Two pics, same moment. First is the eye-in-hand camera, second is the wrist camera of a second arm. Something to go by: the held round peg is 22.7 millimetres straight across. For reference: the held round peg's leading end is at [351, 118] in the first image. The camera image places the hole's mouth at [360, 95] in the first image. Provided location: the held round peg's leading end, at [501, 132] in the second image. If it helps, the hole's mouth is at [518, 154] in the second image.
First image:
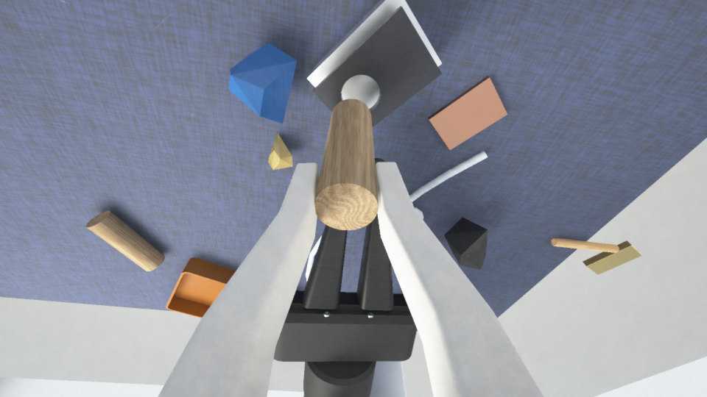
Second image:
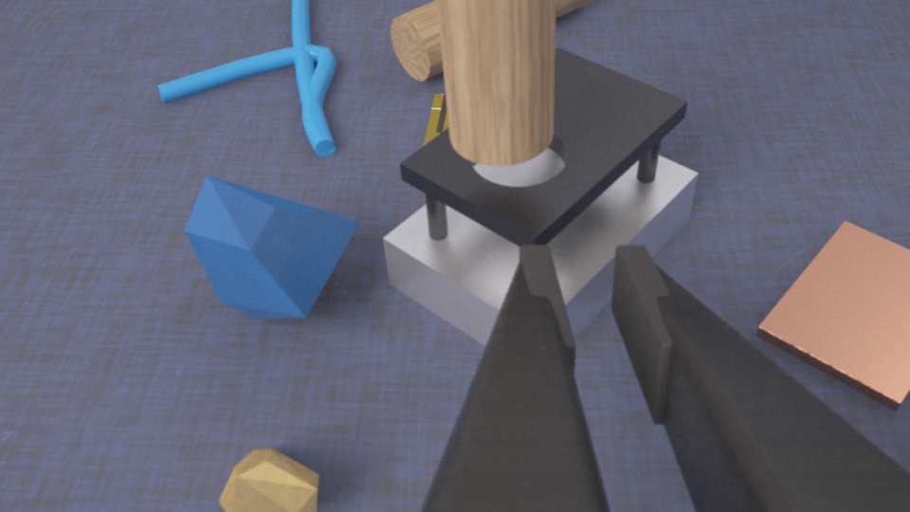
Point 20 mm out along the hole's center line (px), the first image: [361, 108]
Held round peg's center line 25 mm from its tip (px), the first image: [350, 139]
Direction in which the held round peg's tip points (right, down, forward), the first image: [0.02, -0.65, 0.76]
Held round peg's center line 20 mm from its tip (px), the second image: [498, 54]
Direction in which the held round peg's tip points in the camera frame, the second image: [0.07, 0.69, 0.73]
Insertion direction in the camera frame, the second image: [0.04, 0.69, 0.72]
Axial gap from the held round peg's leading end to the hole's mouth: 13.7 mm
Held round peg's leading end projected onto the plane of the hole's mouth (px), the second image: [501, 179]
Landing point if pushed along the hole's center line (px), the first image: [351, 109]
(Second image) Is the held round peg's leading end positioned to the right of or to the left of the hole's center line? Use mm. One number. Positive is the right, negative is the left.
-3.9
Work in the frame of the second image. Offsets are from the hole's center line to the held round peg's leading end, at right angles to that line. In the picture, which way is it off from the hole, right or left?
left
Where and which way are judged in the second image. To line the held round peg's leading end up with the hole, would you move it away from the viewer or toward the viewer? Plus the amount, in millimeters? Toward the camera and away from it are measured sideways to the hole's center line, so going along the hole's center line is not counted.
9.1 mm away
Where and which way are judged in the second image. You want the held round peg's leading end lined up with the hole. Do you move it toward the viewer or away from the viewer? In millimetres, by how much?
9.1 mm away
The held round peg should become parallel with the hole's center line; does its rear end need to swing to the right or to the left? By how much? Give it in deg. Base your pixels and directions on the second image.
1° right
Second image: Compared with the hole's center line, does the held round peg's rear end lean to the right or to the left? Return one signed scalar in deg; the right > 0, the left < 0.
-1
